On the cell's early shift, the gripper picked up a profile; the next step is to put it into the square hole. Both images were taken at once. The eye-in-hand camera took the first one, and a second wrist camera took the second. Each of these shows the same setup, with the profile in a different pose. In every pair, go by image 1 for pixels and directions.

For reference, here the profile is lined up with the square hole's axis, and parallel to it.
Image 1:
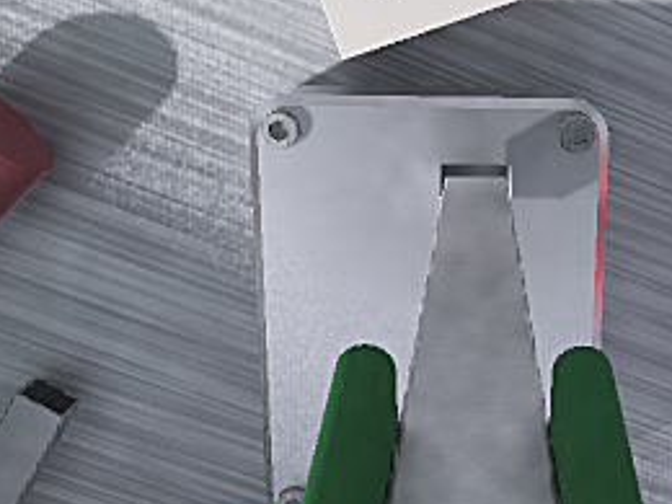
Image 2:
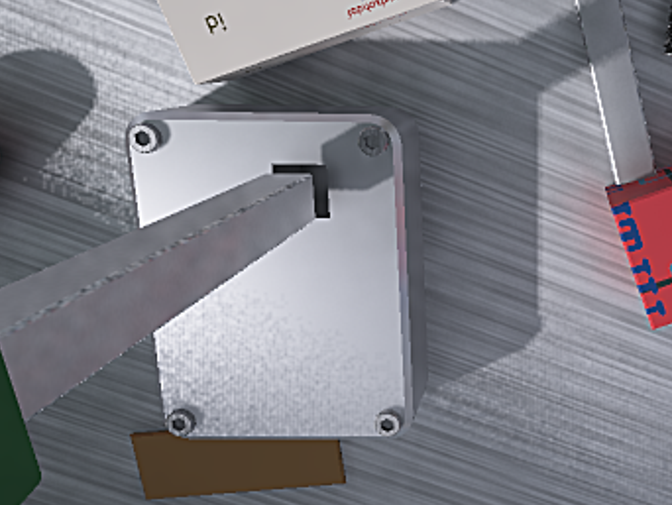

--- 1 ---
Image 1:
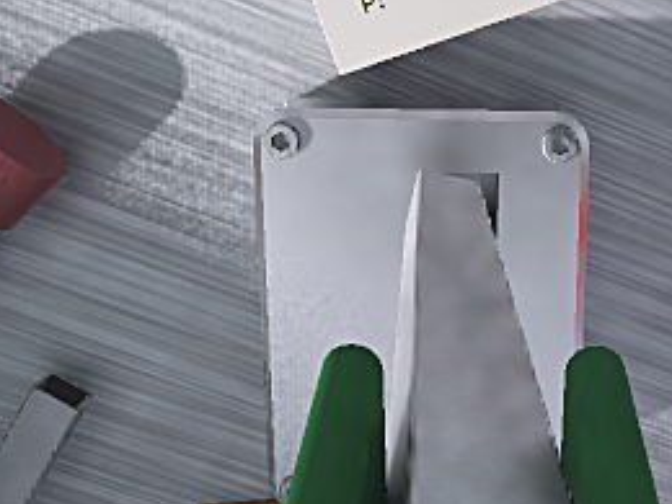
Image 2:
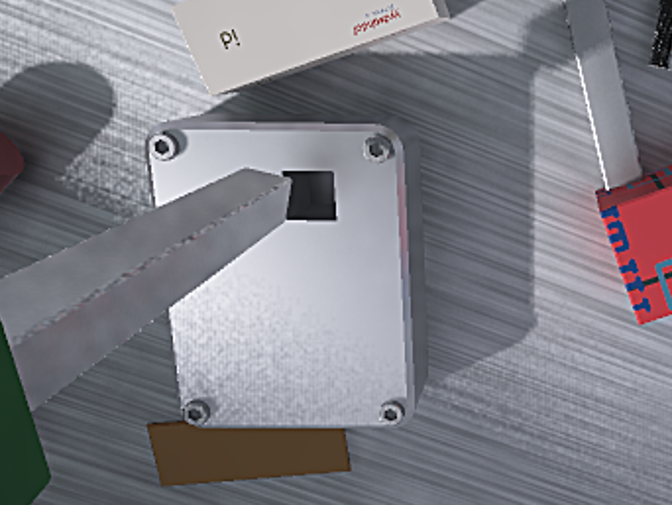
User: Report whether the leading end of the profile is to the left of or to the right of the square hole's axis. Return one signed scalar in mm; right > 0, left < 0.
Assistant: -3.4

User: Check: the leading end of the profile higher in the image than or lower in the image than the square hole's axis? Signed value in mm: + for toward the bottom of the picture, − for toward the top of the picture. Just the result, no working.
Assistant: -3.7
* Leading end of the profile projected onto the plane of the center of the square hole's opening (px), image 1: (445, 185)

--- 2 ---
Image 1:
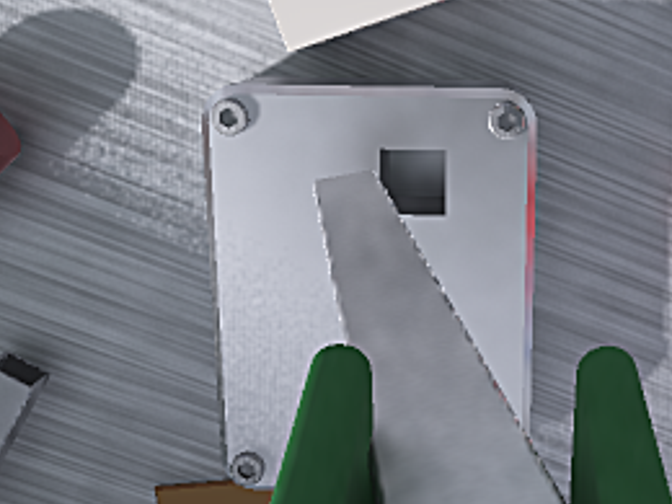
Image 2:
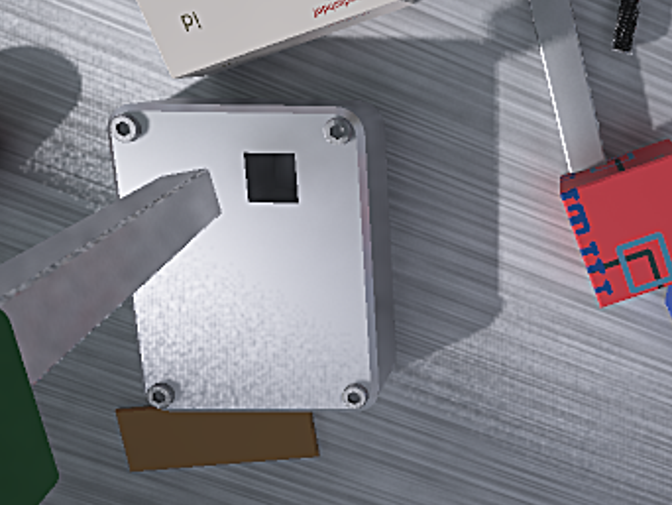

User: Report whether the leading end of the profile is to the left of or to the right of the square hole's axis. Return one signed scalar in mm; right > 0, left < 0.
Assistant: -8.6

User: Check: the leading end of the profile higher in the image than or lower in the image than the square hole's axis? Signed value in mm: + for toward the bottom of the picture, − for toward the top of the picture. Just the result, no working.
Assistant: 0.0
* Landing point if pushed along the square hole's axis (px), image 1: (364, 182)

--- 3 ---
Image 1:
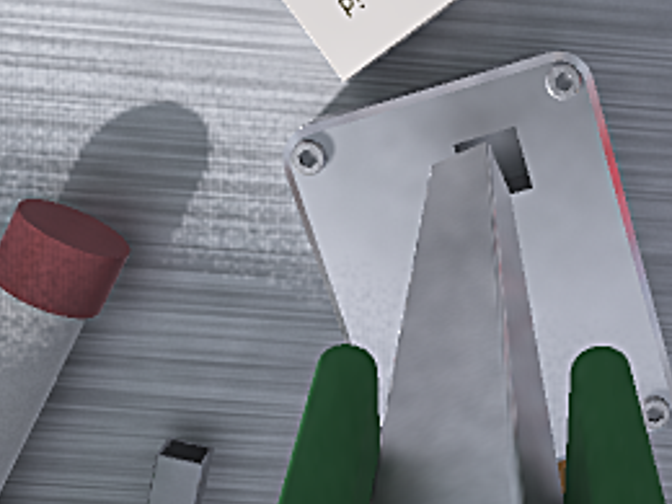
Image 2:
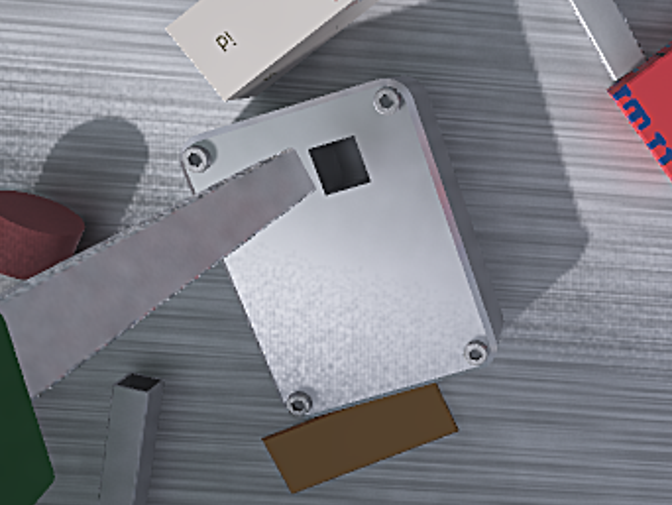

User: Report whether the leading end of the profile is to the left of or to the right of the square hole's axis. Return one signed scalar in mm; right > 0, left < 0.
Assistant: -3.9

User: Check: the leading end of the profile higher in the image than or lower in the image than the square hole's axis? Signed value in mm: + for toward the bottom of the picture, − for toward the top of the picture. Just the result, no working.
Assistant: -1.2
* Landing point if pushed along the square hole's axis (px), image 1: (472, 159)
